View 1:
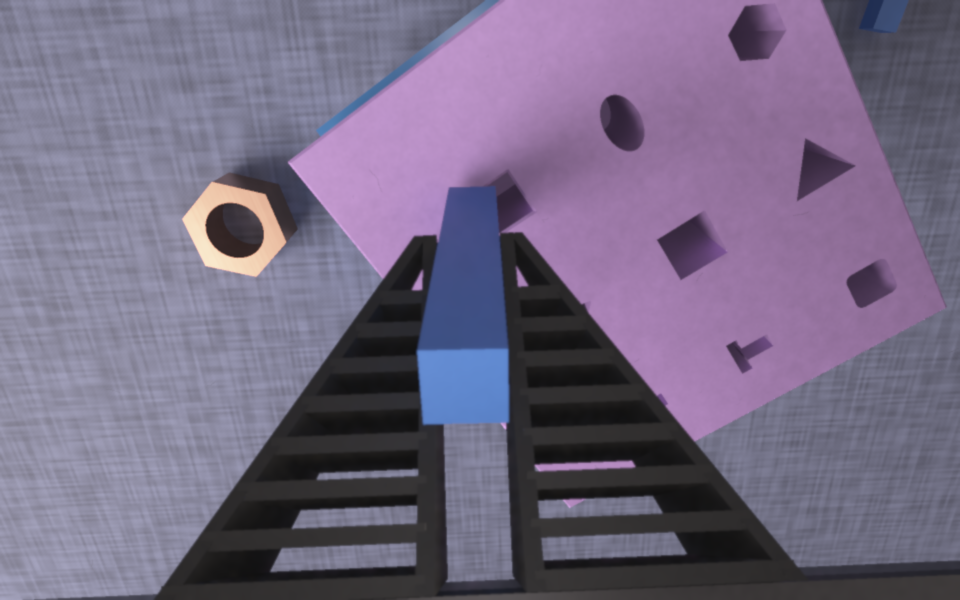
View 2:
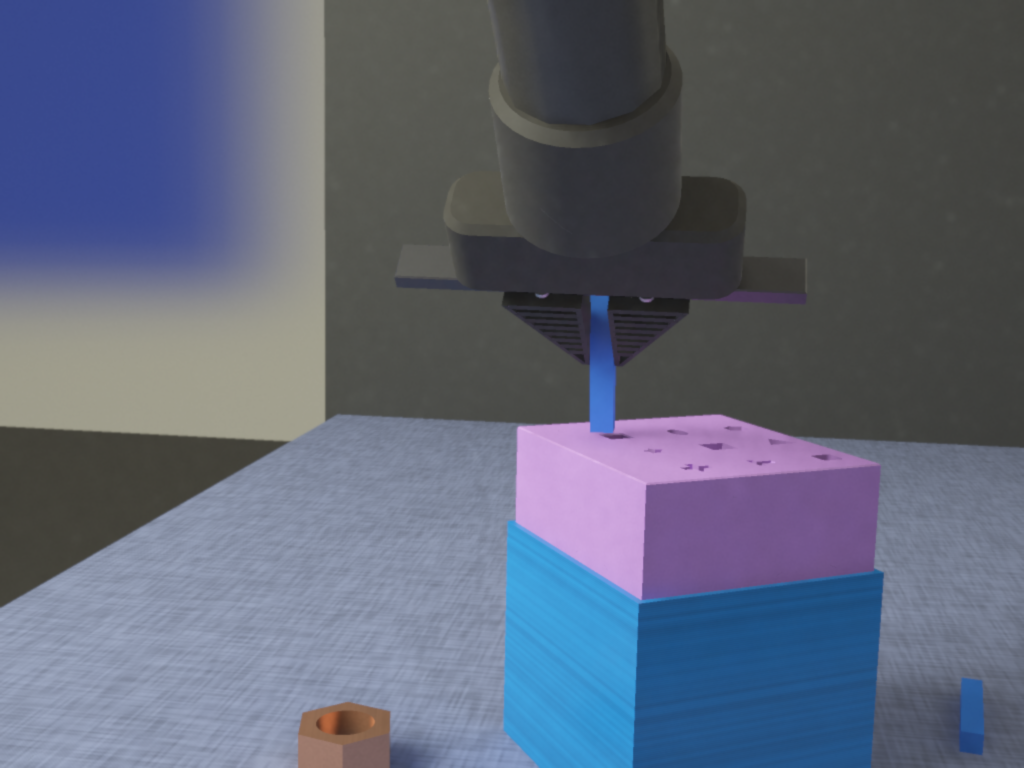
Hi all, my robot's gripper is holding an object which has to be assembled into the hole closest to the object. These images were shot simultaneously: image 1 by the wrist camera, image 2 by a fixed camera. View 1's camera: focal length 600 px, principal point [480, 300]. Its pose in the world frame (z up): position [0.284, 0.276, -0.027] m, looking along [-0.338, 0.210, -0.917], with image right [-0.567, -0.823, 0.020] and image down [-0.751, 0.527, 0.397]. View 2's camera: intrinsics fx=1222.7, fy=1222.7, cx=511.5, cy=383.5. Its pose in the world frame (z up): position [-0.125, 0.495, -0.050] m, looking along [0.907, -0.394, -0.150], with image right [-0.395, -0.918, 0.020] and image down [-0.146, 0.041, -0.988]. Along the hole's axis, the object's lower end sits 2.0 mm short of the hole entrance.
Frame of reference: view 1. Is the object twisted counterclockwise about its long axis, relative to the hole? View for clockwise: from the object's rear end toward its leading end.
no
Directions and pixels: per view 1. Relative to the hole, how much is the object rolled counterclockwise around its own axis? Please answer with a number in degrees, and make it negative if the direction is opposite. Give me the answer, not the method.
-33
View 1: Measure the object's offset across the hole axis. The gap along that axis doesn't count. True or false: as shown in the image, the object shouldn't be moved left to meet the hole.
True
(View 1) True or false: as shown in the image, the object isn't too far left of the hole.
False
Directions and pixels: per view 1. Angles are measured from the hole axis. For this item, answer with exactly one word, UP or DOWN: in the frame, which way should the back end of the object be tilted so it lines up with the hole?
UP
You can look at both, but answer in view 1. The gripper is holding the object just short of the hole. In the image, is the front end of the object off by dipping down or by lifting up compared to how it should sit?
up
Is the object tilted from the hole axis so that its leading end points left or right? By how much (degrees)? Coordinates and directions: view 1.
right, 1°
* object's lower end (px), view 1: [472, 209]
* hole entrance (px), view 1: [500, 205]
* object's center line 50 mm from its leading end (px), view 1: [466, 350]
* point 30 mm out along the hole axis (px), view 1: [512, 261]
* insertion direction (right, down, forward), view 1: [-0.02, -0.40, 0.92]
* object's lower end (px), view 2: [602, 430]
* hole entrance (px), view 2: [616, 436]
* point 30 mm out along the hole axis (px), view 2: [619, 353]
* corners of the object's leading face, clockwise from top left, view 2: [592, 427], [615, 428], [612, 433], [589, 432]
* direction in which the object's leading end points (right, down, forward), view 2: [0.01, 0.98, 0.18]
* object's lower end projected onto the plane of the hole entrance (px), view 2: [602, 435]
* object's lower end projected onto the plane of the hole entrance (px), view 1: [472, 206]
